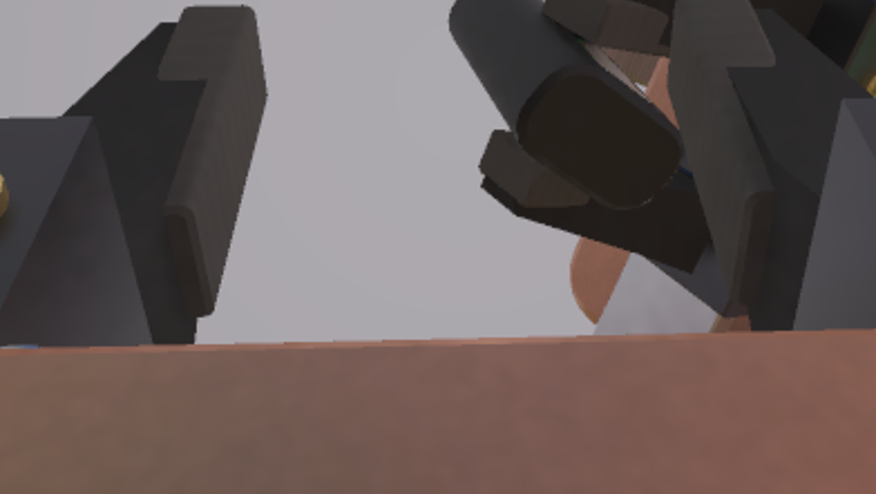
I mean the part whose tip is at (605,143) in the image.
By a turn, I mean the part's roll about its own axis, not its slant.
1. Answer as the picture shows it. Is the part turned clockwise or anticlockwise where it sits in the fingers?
Clockwise
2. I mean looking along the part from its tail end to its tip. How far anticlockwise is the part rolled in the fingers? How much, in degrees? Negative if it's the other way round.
18
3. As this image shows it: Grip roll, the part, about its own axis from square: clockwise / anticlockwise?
Clockwise
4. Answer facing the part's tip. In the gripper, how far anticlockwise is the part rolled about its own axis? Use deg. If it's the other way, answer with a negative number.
-18
